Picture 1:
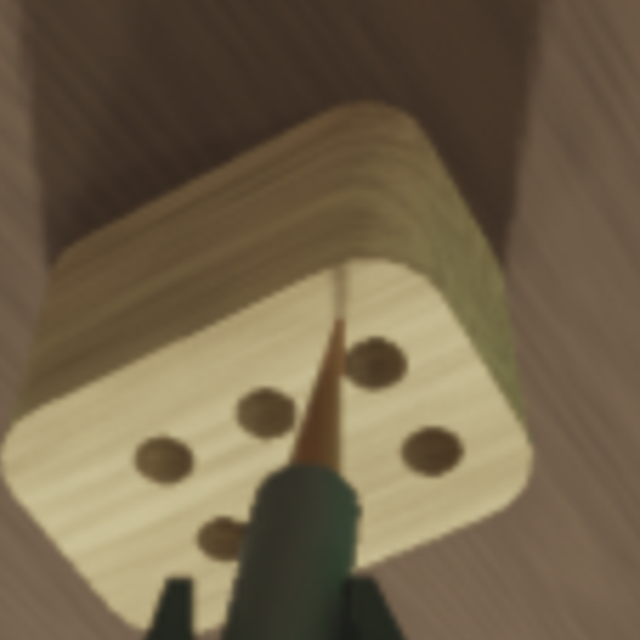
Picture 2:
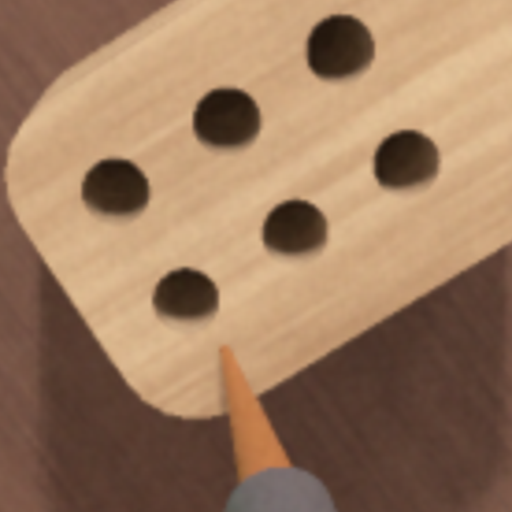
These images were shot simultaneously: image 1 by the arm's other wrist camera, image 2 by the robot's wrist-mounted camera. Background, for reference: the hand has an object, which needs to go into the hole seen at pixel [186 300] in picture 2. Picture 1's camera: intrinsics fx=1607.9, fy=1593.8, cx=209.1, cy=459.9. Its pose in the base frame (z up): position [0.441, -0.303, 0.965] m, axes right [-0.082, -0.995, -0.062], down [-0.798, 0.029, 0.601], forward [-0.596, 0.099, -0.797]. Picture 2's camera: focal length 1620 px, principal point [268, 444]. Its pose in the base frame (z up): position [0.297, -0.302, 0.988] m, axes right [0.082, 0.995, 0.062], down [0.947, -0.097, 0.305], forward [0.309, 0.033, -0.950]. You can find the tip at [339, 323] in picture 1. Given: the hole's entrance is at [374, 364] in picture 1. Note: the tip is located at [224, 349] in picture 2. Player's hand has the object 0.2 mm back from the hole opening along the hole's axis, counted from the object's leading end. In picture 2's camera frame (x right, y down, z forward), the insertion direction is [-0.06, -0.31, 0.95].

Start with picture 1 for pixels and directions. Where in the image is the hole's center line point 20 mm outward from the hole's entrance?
[378, 468]
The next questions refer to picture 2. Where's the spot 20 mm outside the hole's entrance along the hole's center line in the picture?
[188, 344]
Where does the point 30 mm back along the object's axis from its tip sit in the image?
[261, 462]
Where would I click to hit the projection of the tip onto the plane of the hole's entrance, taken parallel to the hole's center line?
[224, 348]
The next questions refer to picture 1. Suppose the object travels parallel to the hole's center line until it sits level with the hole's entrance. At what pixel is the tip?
[339, 322]
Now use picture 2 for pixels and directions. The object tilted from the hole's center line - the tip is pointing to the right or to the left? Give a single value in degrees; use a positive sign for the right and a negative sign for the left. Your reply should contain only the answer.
-5
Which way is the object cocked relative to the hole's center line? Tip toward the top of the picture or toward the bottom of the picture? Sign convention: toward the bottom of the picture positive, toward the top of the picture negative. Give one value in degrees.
-7
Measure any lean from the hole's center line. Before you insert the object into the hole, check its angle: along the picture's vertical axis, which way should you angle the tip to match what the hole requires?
Down
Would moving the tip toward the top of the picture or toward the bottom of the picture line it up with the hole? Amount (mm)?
Up, 5.7 mm
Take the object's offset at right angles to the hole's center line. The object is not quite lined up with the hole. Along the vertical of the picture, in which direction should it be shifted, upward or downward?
Upward
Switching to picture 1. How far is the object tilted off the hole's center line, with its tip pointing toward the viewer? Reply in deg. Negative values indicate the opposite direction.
-8
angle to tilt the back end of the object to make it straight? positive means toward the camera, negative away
-8°
